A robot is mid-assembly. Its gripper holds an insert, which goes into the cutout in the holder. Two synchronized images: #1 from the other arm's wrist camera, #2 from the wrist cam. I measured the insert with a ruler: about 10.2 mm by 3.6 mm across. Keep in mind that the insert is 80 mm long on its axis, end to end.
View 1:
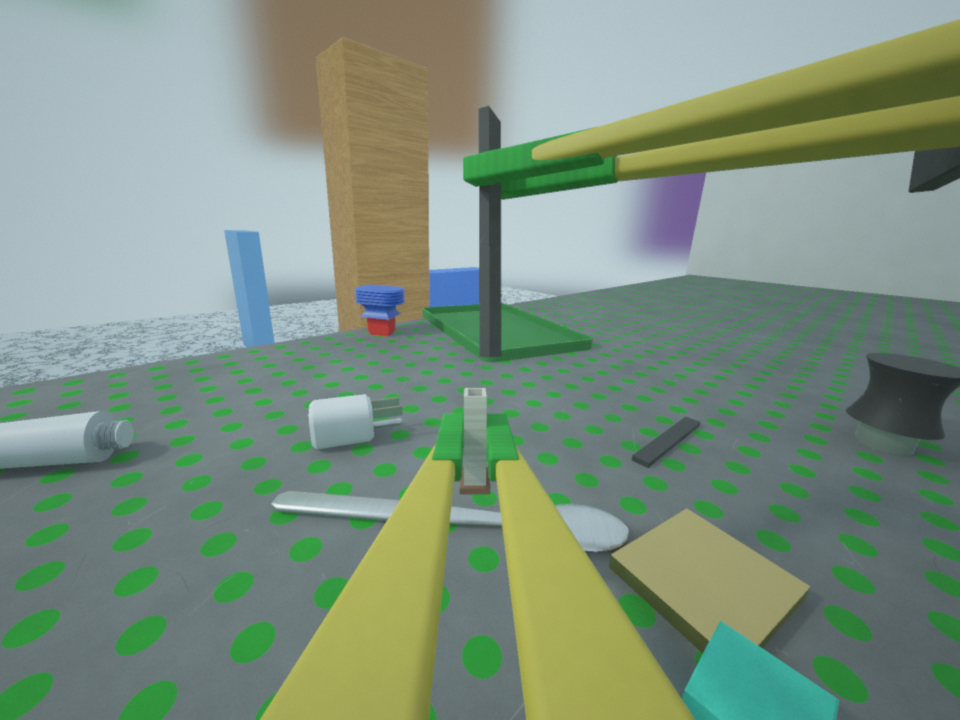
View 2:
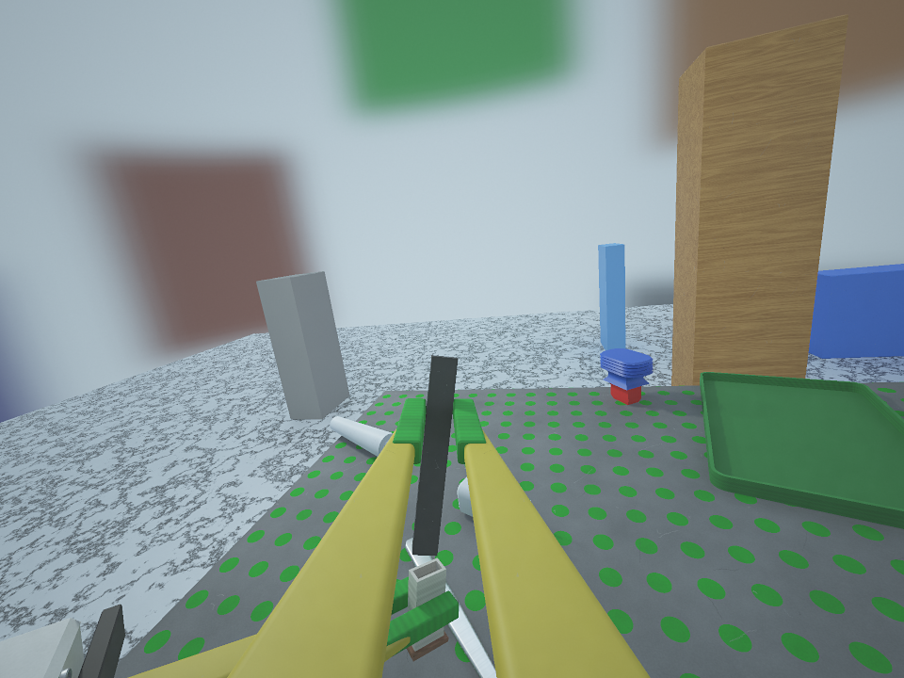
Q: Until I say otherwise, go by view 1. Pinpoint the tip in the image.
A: (490, 356)
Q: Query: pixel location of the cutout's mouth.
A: (475, 392)
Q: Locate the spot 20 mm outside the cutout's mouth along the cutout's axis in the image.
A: (475, 335)
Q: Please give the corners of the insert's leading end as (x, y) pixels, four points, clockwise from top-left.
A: (479, 357), (492, 356), (501, 356), (489, 357)
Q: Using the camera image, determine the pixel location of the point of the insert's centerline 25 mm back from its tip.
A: (490, 281)
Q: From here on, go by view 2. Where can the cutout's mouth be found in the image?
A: (427, 569)
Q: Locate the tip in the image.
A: (424, 552)
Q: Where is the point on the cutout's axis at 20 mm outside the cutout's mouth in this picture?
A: (429, 525)
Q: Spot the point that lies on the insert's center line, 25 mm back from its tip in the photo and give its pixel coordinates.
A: (430, 492)
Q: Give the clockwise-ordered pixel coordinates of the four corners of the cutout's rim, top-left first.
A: (412, 570), (436, 560), (442, 568), (418, 578)
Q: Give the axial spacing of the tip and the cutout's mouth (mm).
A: 13
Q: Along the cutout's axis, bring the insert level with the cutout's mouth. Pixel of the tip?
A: (423, 582)
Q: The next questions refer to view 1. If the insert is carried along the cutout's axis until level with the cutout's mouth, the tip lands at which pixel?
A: (490, 395)
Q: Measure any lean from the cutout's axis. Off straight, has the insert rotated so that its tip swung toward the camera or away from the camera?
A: Toward the camera
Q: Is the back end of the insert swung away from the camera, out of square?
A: Yes
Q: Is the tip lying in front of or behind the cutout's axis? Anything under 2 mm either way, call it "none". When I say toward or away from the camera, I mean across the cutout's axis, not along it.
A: In front
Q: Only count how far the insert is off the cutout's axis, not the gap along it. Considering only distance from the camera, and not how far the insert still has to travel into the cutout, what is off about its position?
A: It is too close to the camera
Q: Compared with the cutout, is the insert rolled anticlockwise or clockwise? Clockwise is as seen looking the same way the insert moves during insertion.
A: Clockwise
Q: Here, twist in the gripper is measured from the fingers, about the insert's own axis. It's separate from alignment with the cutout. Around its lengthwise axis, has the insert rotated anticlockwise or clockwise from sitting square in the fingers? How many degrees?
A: 4.9° anticlockwise
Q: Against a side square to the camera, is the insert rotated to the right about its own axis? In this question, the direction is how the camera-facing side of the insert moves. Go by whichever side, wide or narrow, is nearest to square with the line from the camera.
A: No
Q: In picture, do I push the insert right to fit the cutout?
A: No
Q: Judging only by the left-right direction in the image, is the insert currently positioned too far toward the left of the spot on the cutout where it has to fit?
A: No
